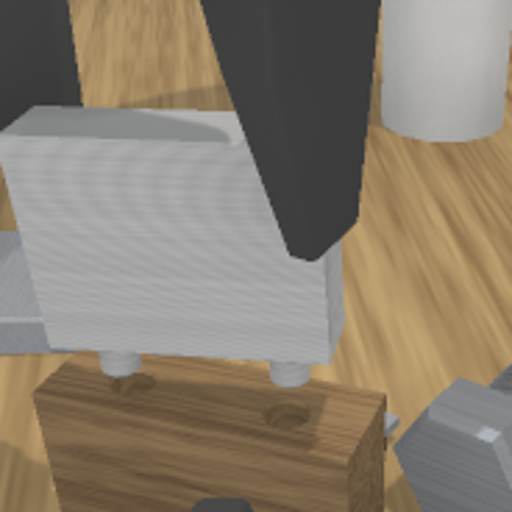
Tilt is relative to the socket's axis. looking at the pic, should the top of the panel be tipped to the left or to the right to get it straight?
right

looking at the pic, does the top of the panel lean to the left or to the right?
left

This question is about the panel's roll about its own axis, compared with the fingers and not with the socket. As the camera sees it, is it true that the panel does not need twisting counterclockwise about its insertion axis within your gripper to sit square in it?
Yes

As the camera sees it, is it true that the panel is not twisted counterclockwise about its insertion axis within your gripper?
No

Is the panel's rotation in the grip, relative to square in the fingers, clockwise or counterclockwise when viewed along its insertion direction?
Counterclockwise

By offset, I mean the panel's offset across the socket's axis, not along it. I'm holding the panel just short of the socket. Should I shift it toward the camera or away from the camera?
I should shift it away from the camera.

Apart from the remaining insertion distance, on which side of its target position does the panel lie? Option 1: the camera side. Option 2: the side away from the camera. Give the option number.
1

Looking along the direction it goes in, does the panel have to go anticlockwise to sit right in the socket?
No

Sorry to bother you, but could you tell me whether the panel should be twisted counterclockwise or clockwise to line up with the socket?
Clockwise

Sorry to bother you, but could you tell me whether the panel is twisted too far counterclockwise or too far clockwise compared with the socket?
Counterclockwise
